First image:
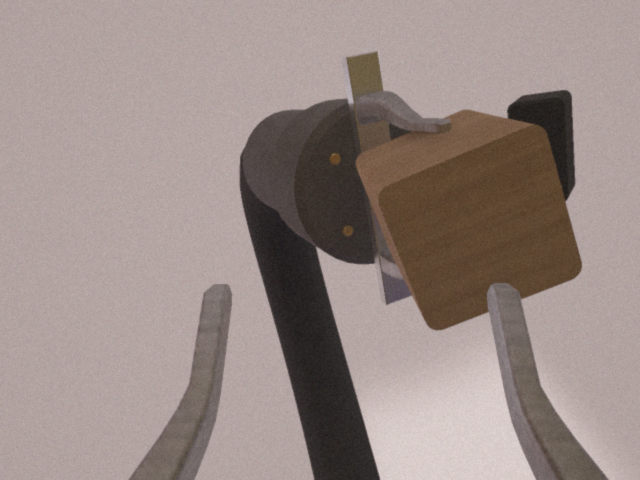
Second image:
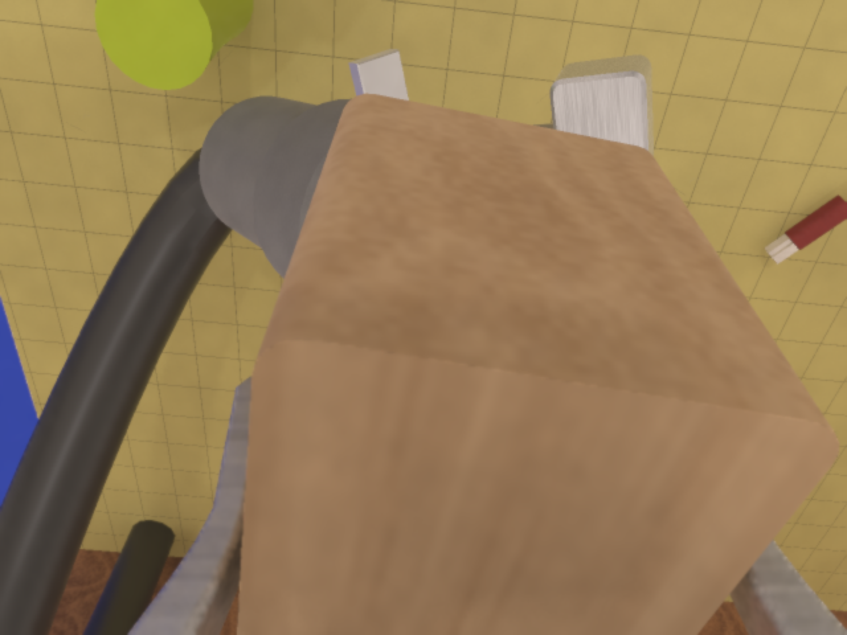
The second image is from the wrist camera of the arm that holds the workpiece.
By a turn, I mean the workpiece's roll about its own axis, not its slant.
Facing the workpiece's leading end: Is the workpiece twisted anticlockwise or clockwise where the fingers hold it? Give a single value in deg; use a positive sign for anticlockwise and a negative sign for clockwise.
12.3
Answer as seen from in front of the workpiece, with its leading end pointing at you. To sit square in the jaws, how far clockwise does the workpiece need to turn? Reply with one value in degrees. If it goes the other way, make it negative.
12.3
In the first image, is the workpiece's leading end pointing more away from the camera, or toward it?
toward
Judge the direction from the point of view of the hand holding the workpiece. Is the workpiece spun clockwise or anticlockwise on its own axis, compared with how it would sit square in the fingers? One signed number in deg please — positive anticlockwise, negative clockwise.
-12.3
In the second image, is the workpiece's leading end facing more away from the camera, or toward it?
away
